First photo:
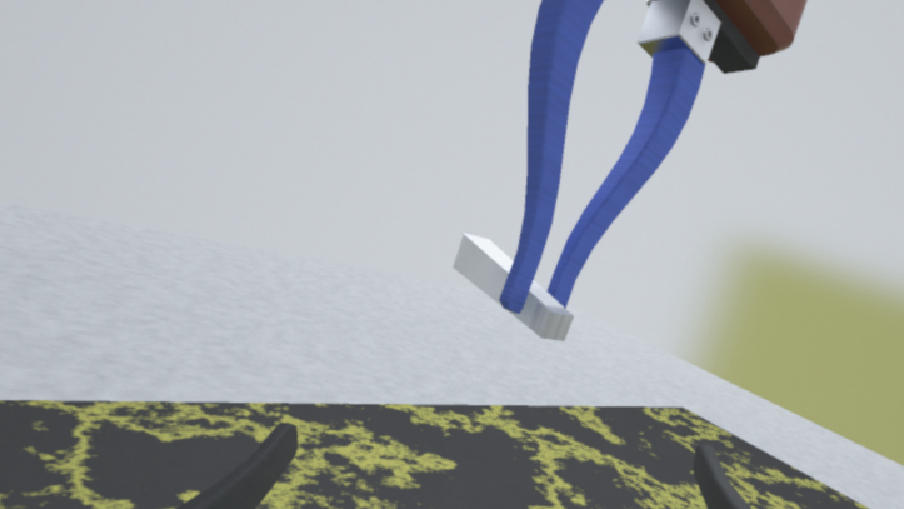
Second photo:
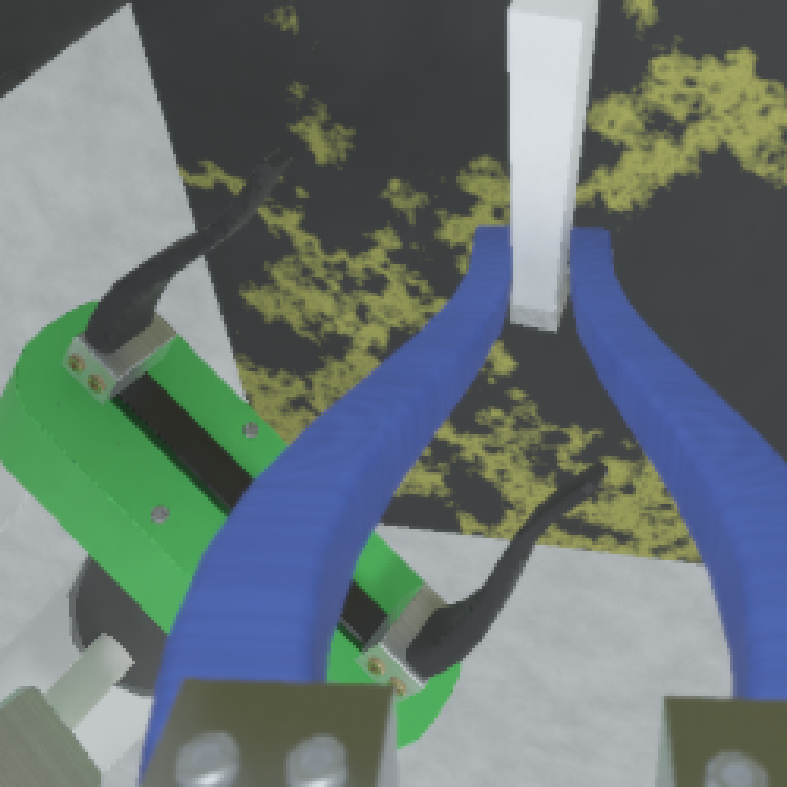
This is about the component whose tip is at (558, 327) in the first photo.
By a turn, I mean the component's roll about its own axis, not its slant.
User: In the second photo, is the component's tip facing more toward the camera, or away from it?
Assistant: Away
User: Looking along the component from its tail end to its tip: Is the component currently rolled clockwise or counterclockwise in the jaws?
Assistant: Clockwise
